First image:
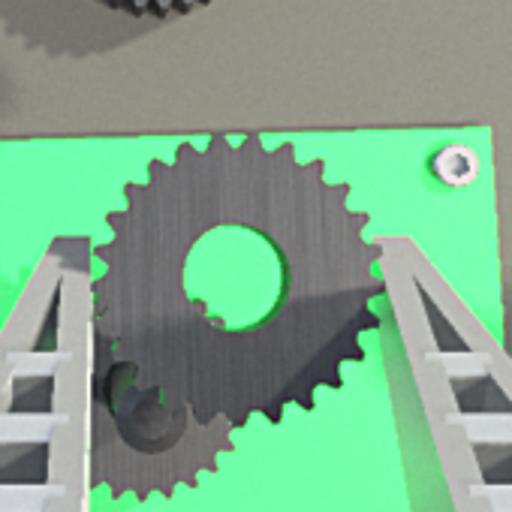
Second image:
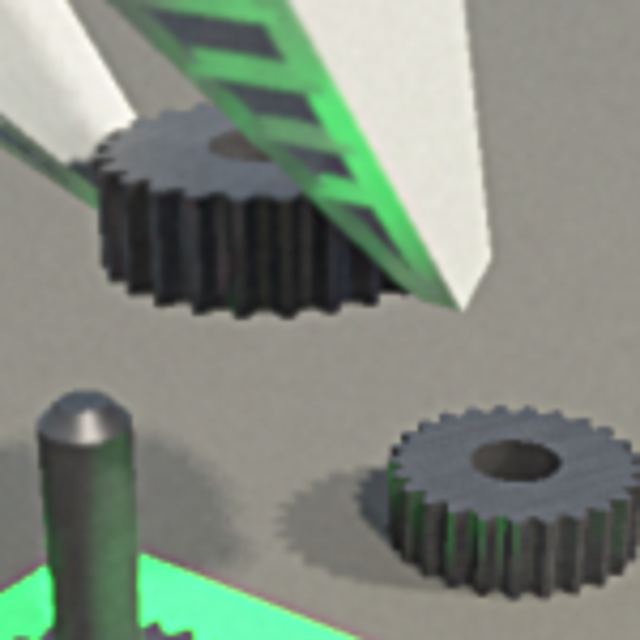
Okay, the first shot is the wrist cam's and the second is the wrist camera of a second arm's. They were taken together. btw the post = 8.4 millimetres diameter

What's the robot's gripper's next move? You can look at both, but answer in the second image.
Shift the gripped part 16.9 mm left and 6.6 mm towards the camera. Then slide it straight on.
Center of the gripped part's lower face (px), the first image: (230, 276)
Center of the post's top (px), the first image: (151, 418)
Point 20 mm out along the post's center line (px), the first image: (159, 443)
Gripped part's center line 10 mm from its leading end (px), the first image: (238, 277)
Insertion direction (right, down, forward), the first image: [-0.02, 0.13, 0.99]
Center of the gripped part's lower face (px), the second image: (272, 254)
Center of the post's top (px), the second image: (83, 401)
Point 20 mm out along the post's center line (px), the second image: (68, 180)
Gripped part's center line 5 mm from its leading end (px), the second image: (271, 200)
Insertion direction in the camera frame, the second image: [0.04, 0.90, 0.43]
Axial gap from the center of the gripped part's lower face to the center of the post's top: 10.2 mm
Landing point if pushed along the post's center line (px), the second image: (274, 361)
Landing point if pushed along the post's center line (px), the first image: (221, 274)

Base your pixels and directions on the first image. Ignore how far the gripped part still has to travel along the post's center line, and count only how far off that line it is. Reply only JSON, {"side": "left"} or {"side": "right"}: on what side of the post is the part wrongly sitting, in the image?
{"side": "right"}

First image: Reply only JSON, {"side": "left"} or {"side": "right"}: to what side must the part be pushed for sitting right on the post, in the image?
{"side": "left"}
